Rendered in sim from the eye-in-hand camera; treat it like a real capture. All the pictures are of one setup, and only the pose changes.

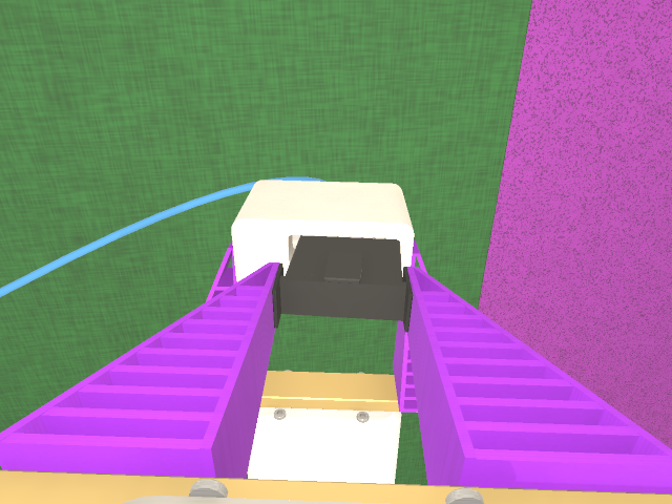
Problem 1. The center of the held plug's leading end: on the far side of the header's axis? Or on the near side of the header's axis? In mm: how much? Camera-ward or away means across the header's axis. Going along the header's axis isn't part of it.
1.6 mm to the near side
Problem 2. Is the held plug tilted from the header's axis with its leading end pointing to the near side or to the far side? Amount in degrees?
0°
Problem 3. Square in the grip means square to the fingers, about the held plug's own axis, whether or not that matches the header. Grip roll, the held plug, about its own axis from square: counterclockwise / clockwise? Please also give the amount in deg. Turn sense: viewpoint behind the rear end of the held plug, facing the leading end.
1° counterclockwise
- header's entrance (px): [337, 251]
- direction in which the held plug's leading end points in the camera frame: [0.09, -0.46, 0.88]
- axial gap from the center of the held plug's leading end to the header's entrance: 3.0 mm

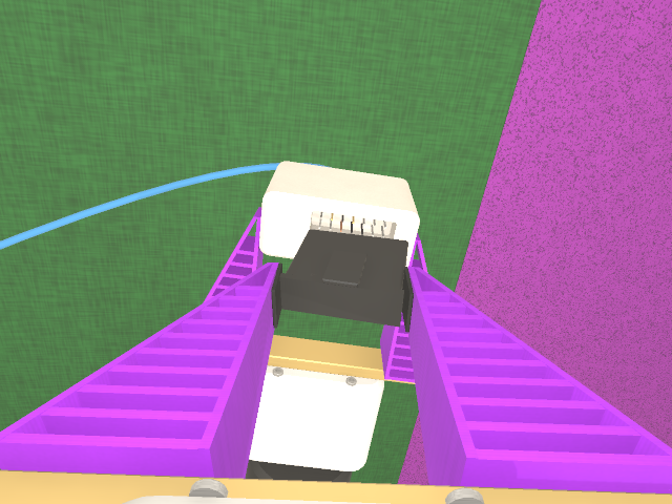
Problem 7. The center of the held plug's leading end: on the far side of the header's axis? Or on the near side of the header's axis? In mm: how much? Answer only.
6.4 mm to the near side
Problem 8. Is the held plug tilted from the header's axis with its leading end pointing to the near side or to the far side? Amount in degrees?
4° to the near side
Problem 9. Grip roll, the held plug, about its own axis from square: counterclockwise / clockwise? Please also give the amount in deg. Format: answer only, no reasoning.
0°
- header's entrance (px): [352, 229]
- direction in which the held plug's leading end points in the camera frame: [0.21, -0.52, 0.83]
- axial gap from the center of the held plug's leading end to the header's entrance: 27.0 mm

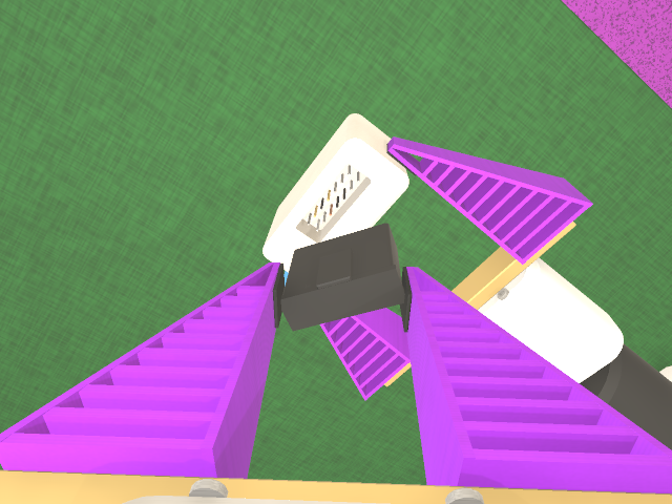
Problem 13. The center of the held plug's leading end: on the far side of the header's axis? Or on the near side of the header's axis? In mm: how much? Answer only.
4.9 mm to the far side
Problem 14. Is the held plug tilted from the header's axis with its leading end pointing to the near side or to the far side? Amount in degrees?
1° to the near side
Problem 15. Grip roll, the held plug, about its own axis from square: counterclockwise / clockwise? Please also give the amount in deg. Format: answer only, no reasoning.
21° counterclockwise
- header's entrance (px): [332, 205]
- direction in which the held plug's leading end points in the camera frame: [0.05, -0.50, 0.86]
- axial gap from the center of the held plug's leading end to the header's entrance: 23.5 mm

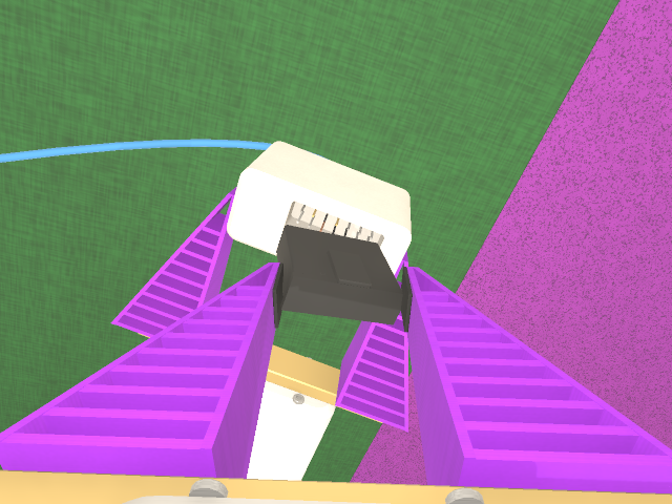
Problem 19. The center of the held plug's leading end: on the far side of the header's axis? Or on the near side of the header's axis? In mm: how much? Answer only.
2.5 mm to the far side
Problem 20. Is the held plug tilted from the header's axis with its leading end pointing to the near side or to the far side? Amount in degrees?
1° to the near side
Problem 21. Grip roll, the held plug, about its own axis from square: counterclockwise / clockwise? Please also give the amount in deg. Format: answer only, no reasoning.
19° clockwise
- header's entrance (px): [333, 232]
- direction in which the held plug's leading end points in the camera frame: [-0.20, -0.53, 0.82]
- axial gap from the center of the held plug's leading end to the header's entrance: 6.9 mm

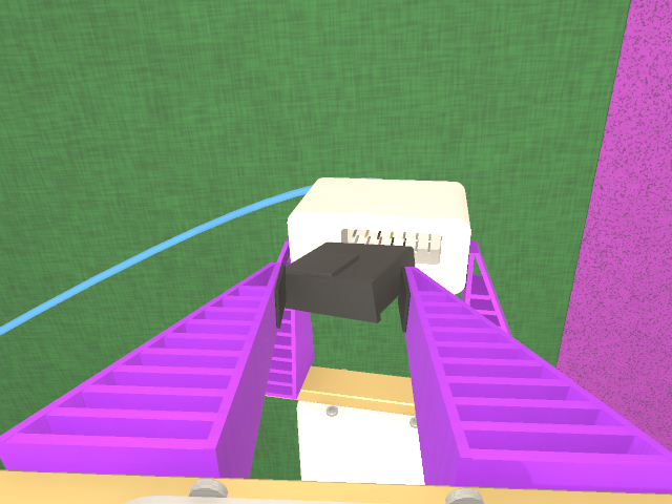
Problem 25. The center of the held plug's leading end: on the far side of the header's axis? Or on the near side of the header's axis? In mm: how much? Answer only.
3.2 mm to the far side
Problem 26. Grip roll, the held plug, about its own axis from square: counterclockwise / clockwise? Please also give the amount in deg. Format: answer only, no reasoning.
12° counterclockwise
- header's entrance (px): [390, 246]
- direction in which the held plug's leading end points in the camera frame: [0.54, -0.34, 0.77]
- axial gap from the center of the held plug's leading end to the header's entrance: 6.2 mm

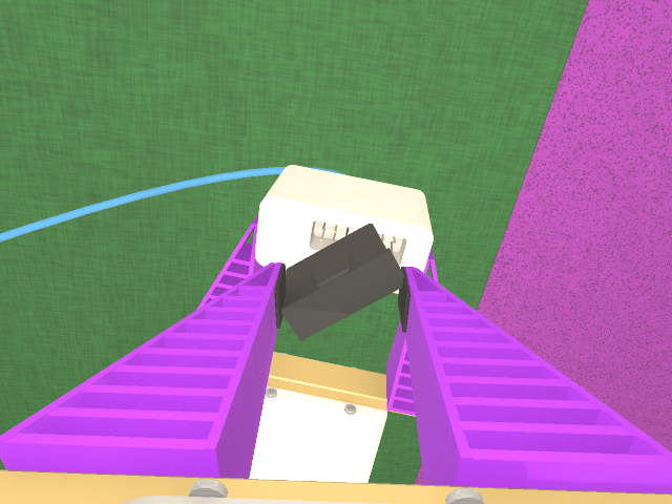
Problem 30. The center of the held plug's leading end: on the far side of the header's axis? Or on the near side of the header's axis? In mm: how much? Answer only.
2.0 mm to the far side
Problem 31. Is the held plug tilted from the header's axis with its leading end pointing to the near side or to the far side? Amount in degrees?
8° to the far side
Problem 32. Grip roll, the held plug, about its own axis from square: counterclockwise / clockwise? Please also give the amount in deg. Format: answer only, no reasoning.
30° counterclockwise
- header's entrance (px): [357, 244]
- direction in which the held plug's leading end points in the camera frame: [-0.09, -0.34, 0.93]
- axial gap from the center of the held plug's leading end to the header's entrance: 9.5 mm

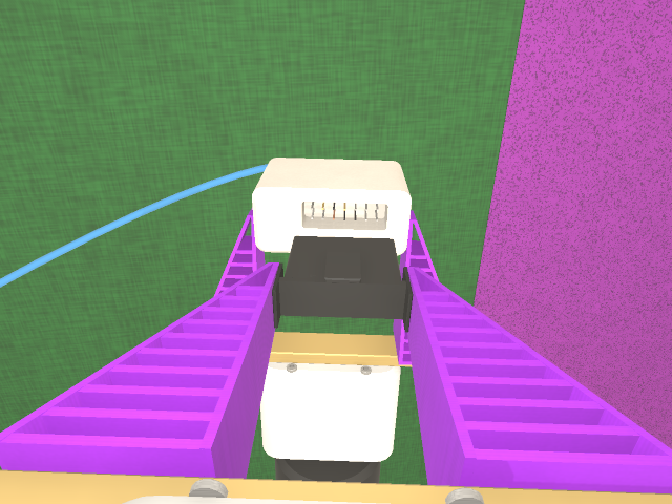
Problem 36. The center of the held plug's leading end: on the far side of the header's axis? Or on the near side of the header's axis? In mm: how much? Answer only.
0.0 mm
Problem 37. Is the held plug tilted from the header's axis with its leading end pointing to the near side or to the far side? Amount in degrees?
0°
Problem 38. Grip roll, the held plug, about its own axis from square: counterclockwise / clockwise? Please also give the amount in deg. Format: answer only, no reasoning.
0°
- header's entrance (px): [344, 216]
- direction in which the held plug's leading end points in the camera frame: [0.02, -0.47, 0.88]
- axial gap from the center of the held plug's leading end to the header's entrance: 27.9 mm
